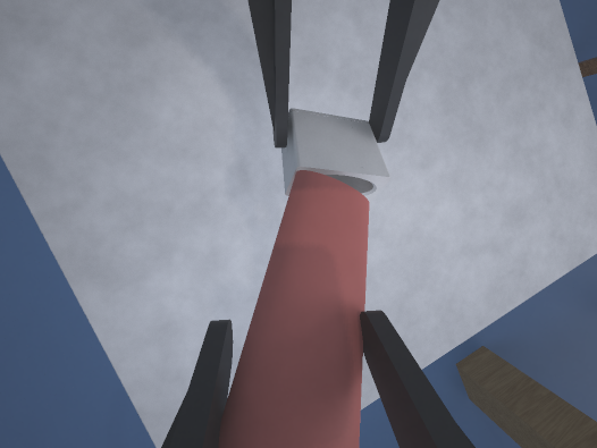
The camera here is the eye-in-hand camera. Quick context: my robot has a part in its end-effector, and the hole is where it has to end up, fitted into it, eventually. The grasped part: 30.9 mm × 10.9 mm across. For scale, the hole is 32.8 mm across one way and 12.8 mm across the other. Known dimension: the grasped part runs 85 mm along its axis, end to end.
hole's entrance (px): (337, 186)
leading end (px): (332, 189)
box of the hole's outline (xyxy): [298, 176, 374, 196]
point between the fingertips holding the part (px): (296, 325)
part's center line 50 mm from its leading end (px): (308, 334)
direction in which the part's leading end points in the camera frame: [0.25, -0.71, 0.66]
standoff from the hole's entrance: 5 mm
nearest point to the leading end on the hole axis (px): (339, 196)
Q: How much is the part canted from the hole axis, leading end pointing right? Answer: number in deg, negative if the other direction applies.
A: 16
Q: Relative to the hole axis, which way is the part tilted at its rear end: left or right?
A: left
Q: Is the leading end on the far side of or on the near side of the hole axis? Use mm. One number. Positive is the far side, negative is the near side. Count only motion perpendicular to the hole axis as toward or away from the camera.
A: -6
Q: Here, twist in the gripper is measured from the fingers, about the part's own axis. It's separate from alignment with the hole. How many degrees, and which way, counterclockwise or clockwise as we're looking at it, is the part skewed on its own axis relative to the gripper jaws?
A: 21 degrees clockwise
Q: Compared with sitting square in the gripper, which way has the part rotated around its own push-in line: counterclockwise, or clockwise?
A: It has rotated clockwise, by 21 degrees.
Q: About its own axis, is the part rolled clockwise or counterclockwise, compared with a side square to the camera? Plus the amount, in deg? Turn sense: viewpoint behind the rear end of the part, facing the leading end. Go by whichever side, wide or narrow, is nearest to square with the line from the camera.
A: clockwise, 23 deg
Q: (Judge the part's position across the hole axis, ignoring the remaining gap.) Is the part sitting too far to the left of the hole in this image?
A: Yes
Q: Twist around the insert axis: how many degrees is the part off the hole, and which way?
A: 7°, clockwise
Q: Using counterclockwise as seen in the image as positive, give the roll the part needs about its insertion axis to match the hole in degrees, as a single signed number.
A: 7
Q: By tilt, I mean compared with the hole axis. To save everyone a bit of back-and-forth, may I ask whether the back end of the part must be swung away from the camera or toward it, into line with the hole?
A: Away
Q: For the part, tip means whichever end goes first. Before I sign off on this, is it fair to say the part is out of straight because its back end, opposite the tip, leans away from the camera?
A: No
